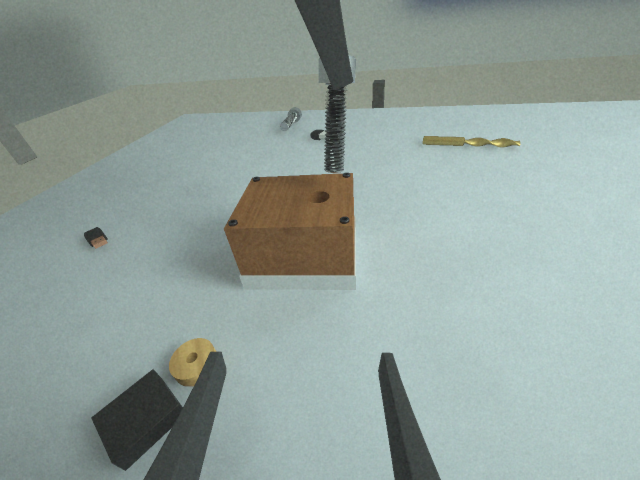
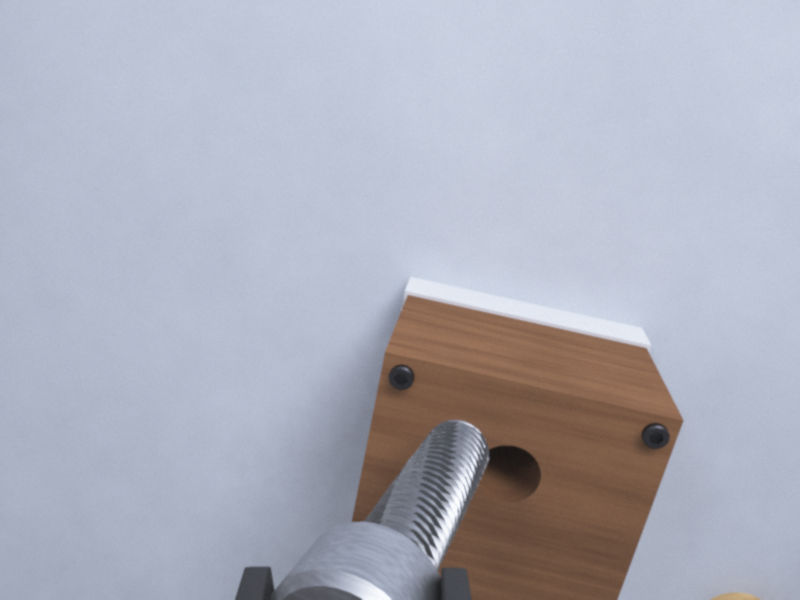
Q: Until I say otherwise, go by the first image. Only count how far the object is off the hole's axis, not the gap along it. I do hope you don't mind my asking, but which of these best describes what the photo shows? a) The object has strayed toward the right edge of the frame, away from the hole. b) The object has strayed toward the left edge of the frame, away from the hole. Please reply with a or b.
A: a
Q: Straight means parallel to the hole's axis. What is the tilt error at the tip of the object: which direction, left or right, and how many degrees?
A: Left, 6°
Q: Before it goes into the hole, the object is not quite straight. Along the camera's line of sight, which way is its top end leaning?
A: Away from the camera
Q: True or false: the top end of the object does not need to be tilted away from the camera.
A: True
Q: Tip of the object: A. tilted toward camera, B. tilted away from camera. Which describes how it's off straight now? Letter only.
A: A
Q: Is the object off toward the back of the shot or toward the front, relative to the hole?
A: Toward the back
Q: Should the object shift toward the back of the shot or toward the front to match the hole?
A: Toward the front
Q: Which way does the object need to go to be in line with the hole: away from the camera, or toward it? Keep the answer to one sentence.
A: It needs to go toward the camera.
